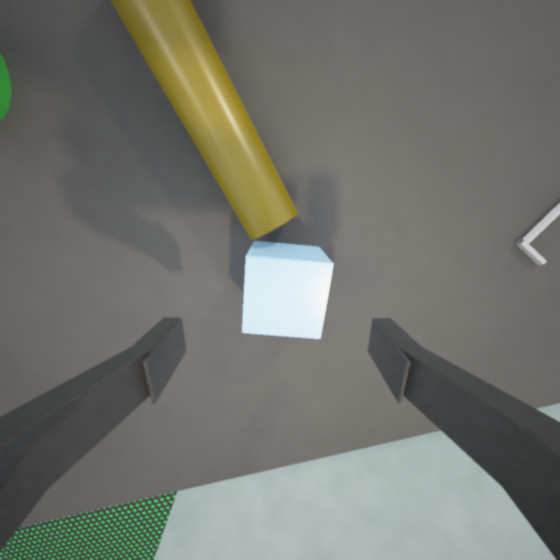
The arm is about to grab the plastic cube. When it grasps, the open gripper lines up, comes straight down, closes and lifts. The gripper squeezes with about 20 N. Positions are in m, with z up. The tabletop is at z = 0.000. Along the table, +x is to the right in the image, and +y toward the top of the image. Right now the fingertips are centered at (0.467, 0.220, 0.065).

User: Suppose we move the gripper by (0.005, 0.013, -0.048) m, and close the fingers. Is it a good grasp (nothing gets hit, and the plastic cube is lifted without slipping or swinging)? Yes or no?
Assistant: Yes
